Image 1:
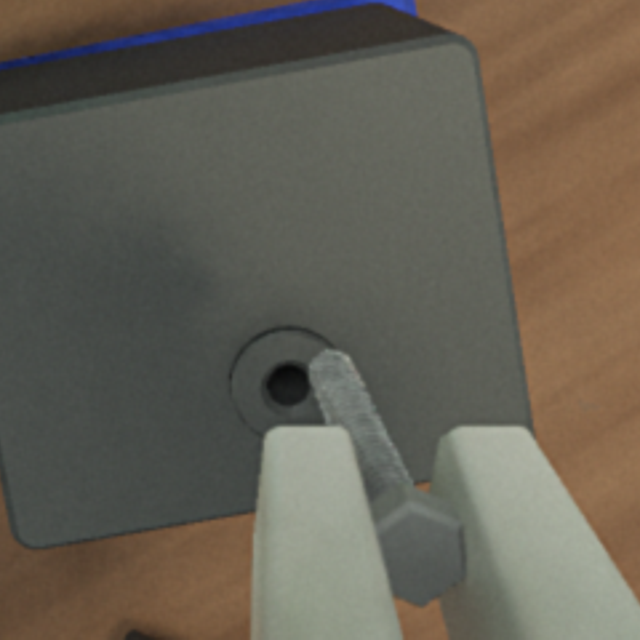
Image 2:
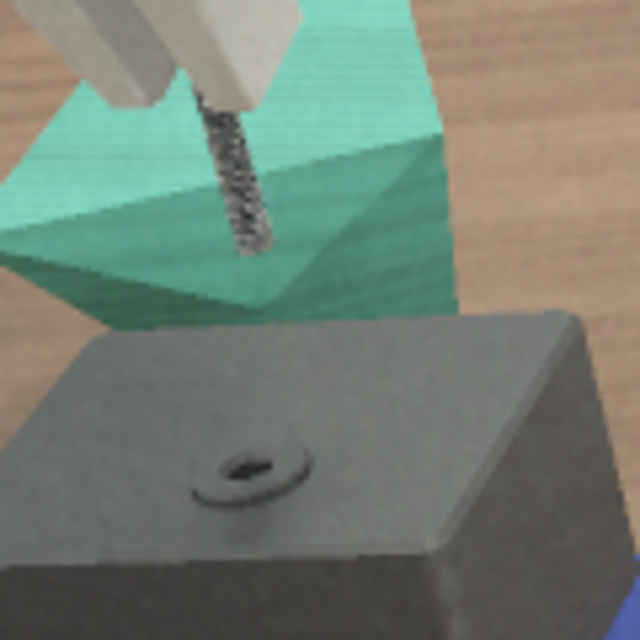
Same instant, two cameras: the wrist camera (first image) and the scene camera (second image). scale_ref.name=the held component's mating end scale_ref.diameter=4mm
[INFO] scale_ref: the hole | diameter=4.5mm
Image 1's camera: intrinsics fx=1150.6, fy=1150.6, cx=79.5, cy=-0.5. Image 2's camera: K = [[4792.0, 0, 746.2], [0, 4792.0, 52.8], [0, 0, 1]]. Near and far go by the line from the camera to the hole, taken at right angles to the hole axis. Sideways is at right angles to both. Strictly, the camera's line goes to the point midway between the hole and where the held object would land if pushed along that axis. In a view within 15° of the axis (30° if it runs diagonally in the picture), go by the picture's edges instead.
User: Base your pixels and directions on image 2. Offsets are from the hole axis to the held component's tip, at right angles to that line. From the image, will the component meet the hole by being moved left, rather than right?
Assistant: Yes

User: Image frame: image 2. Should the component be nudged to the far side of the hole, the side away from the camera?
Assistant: No
